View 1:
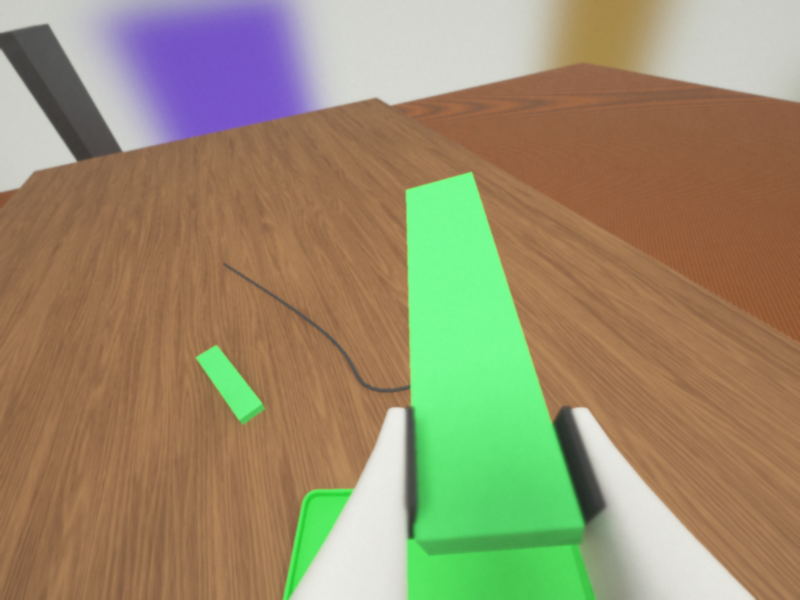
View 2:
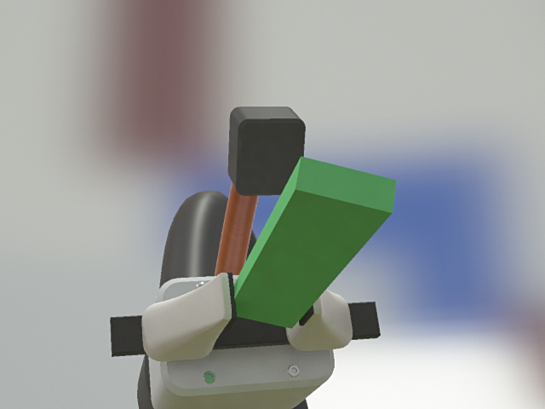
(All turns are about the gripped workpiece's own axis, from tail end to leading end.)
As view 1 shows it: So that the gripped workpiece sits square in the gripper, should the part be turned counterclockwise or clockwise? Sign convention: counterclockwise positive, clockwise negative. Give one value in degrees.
-17
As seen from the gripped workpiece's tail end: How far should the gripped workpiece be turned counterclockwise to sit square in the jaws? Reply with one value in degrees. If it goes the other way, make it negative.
-17
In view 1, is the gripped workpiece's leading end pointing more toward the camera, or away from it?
Away
